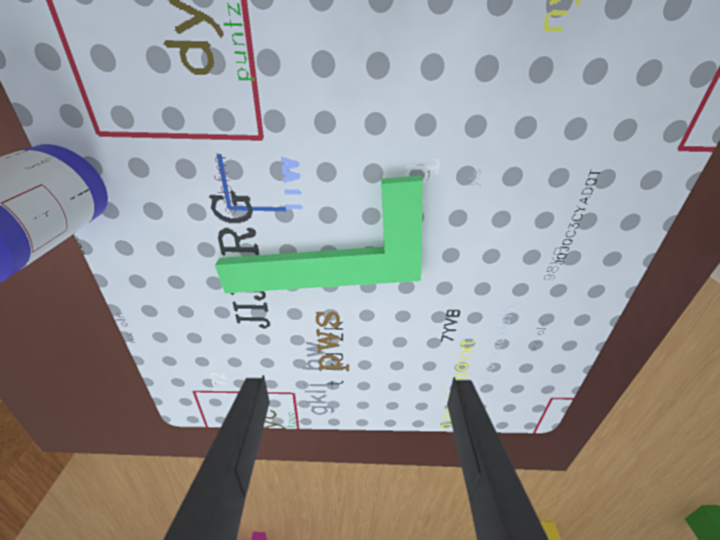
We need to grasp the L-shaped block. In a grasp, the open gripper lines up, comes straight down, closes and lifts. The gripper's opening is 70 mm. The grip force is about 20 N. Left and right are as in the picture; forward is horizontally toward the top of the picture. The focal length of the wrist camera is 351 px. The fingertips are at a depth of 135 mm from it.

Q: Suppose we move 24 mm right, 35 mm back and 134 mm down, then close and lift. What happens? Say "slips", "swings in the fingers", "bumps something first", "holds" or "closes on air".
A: bumps something first

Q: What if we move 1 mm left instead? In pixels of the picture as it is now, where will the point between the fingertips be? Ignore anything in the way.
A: (355, 389)

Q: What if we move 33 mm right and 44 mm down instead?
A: (426, 314)

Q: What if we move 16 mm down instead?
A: (358, 358)

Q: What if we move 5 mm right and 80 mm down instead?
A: (369, 273)
